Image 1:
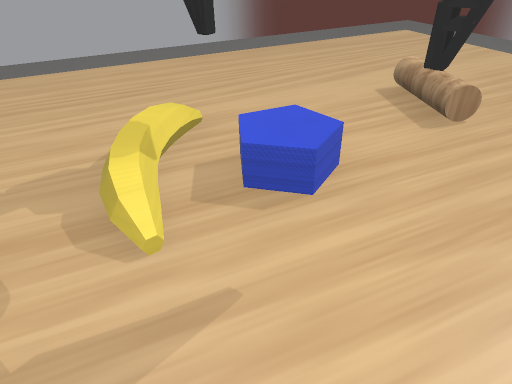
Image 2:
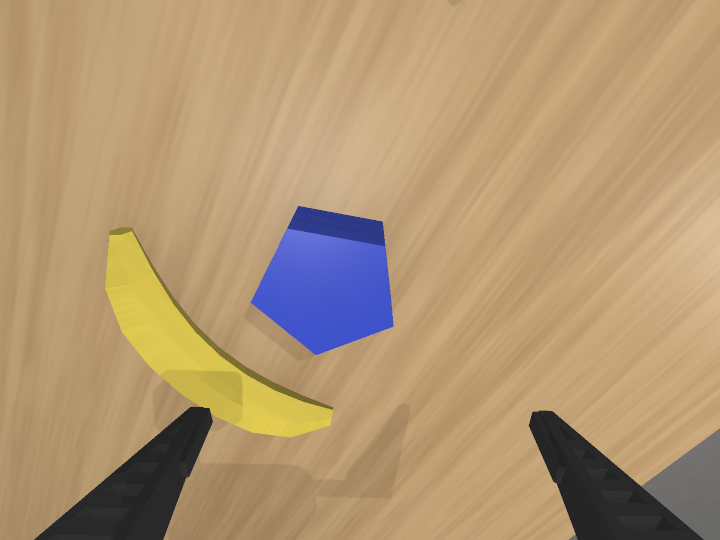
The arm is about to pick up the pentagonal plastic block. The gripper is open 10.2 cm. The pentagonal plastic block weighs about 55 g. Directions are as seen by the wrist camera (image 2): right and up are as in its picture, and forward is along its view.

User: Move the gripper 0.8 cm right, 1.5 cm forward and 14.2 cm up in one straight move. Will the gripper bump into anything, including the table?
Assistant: Yes
